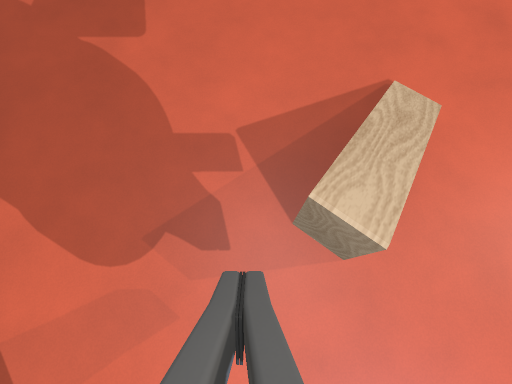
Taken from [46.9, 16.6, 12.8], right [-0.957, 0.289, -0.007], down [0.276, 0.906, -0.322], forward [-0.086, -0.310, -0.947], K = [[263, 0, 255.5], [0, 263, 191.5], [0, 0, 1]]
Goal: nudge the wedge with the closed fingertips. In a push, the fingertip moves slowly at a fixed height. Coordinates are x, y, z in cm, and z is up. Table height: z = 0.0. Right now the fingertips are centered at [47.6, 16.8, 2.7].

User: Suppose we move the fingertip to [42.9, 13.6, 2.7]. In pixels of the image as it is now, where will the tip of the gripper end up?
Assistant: [329, 178]

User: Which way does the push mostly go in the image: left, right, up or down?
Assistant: up

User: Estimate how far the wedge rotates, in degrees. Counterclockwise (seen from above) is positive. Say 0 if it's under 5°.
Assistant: -9

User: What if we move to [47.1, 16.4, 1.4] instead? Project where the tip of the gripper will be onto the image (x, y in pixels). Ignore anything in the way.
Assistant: [252, 277]

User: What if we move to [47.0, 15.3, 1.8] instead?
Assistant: [247, 248]

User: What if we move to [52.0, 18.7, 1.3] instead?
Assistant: [143, 379]

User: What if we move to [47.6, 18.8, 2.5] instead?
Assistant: [259, 349]

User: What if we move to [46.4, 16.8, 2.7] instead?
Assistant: [274, 281]
